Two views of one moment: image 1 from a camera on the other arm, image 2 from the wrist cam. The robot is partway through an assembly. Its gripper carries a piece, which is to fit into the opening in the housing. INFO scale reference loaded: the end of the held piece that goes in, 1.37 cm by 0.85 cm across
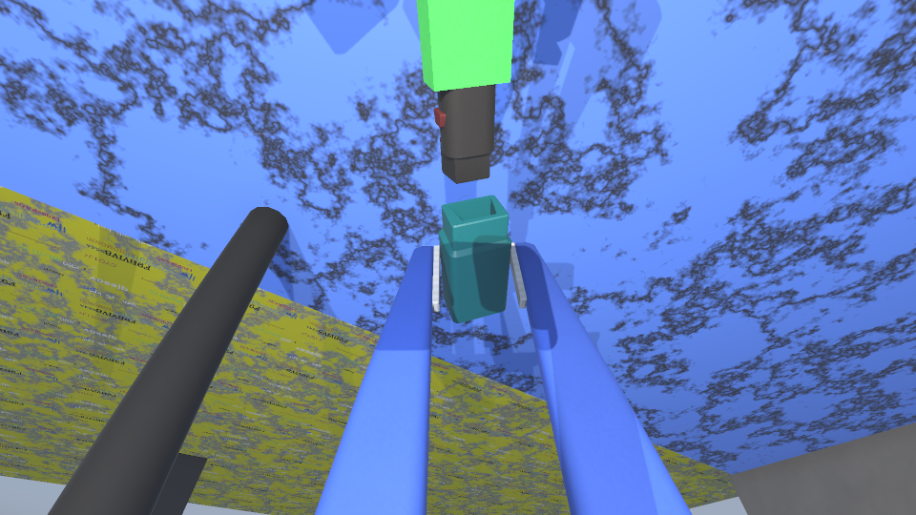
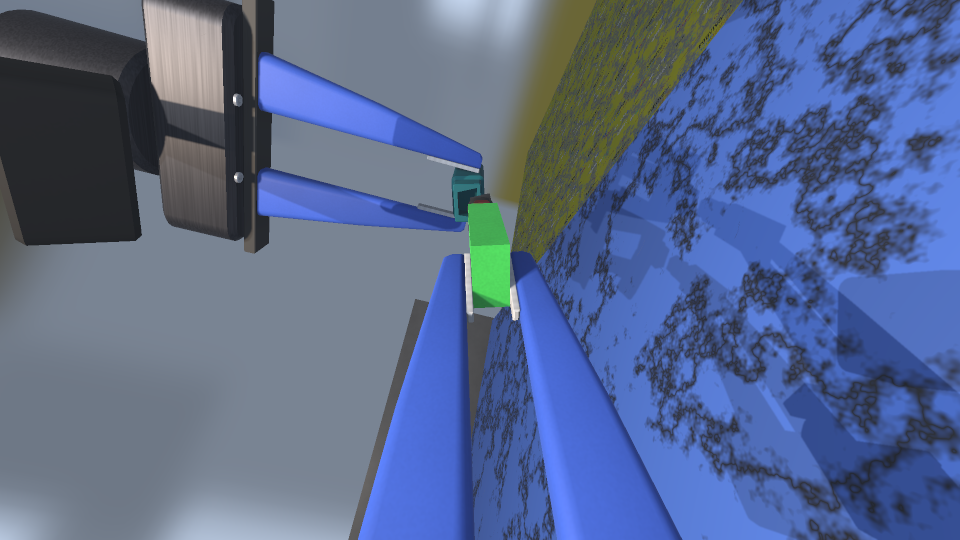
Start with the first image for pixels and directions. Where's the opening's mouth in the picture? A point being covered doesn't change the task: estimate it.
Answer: [474, 209]
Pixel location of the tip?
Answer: [468, 175]
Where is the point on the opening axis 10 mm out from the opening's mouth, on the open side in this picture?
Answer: [474, 180]
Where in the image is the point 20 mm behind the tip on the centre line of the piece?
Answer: [466, 106]
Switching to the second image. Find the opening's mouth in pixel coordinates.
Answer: [467, 203]
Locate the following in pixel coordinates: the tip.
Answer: [479, 208]
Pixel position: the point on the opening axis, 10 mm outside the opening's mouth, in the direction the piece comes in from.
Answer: [466, 209]
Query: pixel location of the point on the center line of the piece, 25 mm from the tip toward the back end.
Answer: [483, 227]
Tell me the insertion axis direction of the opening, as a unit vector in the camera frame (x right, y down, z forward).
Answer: [0.00, -0.44, 0.90]
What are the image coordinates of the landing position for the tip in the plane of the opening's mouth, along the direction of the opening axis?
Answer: [480, 203]
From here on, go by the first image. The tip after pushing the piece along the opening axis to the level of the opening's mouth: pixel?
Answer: [468, 199]
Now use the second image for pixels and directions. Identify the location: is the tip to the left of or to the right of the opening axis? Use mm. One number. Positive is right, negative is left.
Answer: 6
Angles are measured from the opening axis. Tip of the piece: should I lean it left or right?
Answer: Right.
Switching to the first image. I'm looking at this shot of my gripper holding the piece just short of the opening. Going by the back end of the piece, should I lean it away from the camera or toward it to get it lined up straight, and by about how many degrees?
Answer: Toward the camera, 3°
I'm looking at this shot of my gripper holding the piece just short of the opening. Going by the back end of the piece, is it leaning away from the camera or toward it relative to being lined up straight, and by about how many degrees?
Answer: Away from the camera, 3°
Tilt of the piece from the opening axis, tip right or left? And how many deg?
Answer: 1 degree right
